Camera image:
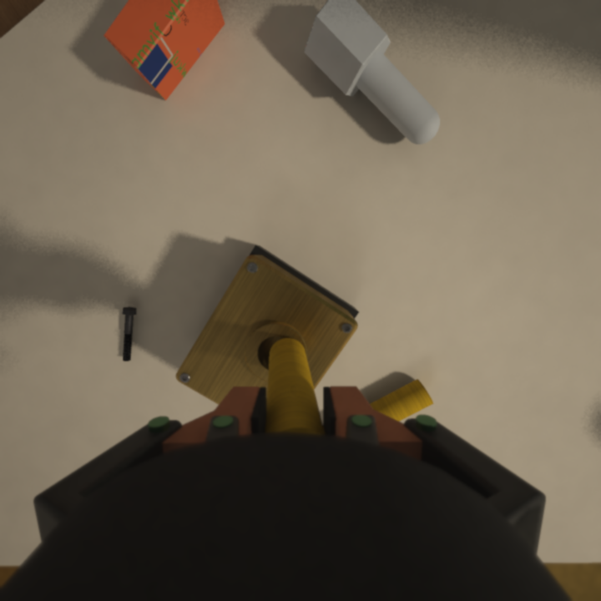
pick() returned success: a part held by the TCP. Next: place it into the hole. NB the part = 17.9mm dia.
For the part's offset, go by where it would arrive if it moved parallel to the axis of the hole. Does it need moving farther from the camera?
Yes.

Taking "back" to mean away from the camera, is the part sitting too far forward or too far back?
too far forward

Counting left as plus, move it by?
5.8 mm

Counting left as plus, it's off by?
-5.8 mm

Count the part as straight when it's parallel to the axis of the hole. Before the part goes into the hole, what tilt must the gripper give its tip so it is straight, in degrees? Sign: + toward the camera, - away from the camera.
-2.8°

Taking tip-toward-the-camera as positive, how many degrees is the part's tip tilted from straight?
2.8 degrees

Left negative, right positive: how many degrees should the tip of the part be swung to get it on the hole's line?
5.2°

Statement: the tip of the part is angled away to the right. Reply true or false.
false
